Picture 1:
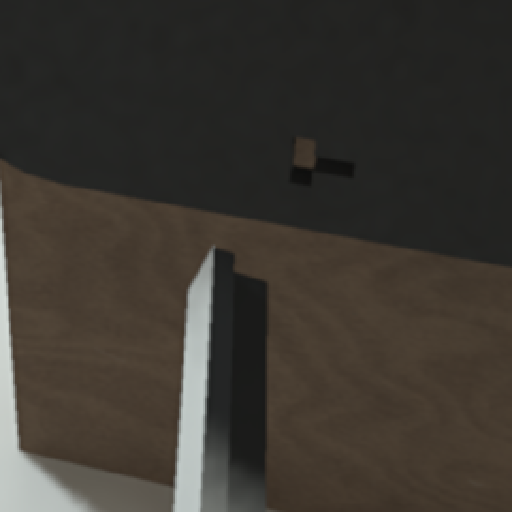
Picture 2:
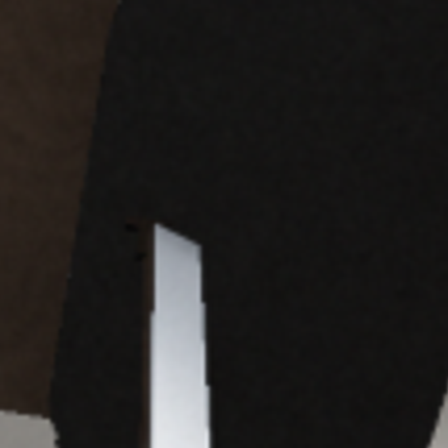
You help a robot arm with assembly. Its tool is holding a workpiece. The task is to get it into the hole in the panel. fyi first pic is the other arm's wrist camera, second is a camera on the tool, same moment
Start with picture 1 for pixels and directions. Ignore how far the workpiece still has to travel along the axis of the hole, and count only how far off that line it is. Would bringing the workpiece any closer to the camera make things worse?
Yes

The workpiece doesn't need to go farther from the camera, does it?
Yes, it does.

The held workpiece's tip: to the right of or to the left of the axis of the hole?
left

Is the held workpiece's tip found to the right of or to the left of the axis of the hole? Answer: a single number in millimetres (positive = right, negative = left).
-8.0

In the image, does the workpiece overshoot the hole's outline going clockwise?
Yes.

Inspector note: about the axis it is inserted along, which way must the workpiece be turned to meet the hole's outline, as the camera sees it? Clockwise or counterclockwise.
counterclockwise

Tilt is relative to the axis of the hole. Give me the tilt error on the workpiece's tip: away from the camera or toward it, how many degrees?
Away from the camera, 2°

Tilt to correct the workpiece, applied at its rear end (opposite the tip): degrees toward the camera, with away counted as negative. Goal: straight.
-2°

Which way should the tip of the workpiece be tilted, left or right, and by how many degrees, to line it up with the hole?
Right, 9 degrees
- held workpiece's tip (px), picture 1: [232, 278]
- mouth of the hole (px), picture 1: [322, 165]
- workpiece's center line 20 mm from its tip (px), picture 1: [228, 405]
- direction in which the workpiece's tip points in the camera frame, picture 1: [0.13, -0.55, 0.82]
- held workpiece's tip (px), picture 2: [164, 253]
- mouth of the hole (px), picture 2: [146, 240]
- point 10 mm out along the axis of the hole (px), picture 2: [146, 259]
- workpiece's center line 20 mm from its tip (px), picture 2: [164, 320]
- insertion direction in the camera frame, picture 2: [0.04, -0.33, 0.94]
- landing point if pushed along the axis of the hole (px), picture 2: [161, 203]
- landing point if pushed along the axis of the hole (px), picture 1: [267, 147]
